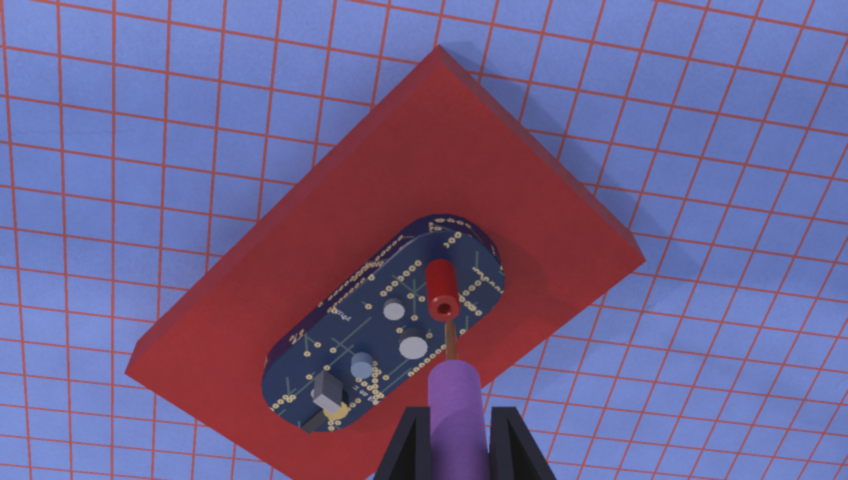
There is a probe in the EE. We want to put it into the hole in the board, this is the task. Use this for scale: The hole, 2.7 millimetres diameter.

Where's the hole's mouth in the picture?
(444, 309)

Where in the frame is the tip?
(449, 317)

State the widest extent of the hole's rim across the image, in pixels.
13 px

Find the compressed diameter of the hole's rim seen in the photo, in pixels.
11 px

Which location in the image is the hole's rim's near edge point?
(444, 304)

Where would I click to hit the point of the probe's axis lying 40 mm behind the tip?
(458, 453)

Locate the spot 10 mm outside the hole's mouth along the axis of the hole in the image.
(448, 339)

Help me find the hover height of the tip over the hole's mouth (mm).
4 mm

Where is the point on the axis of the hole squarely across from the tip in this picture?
(446, 320)

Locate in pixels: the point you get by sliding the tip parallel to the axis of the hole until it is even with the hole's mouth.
(448, 307)

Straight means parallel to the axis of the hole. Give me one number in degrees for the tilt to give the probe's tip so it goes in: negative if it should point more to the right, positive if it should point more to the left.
+2°

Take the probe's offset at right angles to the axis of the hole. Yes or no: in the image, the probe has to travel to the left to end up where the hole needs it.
Yes

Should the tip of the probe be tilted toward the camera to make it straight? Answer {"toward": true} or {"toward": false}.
{"toward": true}

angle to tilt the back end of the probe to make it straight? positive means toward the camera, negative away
-4°

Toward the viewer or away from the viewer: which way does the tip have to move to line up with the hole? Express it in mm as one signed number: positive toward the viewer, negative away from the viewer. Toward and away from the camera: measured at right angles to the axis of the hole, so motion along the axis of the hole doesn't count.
0
